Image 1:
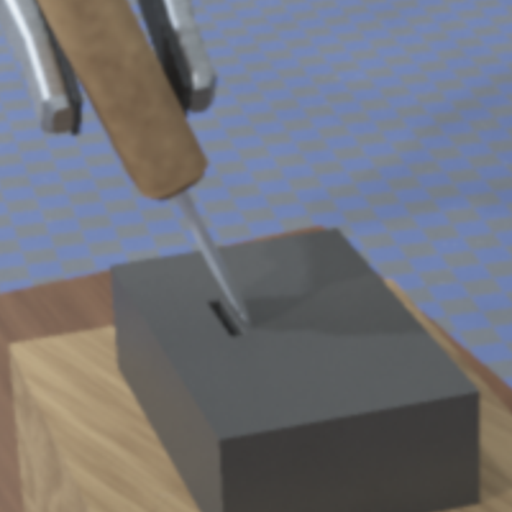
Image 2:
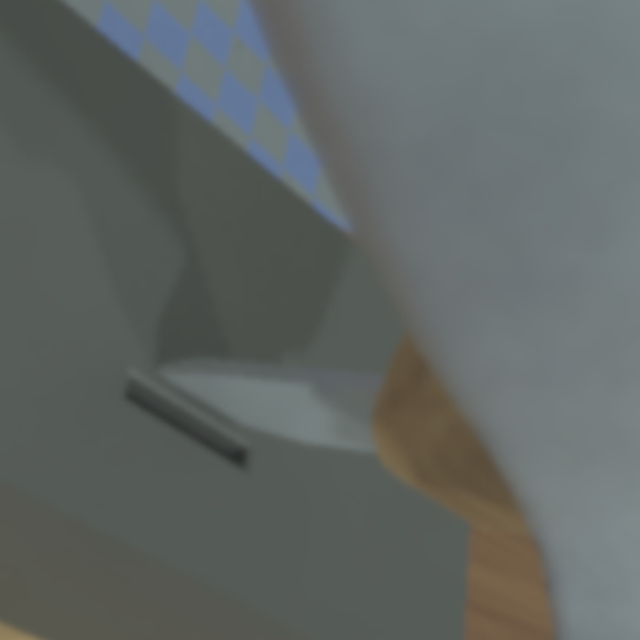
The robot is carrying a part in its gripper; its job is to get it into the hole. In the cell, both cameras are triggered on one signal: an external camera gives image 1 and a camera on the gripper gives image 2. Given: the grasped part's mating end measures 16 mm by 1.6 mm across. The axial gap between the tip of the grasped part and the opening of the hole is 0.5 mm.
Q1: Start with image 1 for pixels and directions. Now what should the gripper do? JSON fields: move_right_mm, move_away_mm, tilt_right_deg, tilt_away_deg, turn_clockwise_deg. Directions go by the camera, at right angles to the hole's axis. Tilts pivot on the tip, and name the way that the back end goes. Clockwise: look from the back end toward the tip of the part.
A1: {"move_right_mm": -3.2, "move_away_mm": -0.5, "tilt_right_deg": 21, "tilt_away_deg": 4, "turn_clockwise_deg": 0}
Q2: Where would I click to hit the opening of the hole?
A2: (225, 317)
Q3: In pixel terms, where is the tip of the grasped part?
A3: (241, 313)
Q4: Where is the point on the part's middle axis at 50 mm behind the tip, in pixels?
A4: (138, 110)
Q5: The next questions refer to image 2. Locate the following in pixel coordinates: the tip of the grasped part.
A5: (202, 395)
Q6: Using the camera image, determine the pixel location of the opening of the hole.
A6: (191, 422)
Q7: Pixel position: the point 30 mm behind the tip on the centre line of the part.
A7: (414, 420)
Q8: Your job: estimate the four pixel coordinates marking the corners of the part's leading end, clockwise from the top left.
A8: (160, 365), (246, 417), (243, 424), (156, 372)
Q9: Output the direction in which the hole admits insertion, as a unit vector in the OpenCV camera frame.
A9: [-0.88, 0.23, 0.41]
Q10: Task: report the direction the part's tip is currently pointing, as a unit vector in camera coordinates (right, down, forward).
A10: [-0.81, -0.10, 0.58]
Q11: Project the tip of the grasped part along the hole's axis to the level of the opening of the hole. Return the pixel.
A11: (198, 397)
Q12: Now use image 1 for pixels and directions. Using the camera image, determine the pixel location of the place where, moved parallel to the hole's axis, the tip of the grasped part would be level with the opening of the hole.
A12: (241, 315)
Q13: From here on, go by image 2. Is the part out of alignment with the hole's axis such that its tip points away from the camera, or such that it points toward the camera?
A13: Away
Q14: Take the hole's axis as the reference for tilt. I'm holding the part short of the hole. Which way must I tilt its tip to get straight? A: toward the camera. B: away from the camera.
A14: A
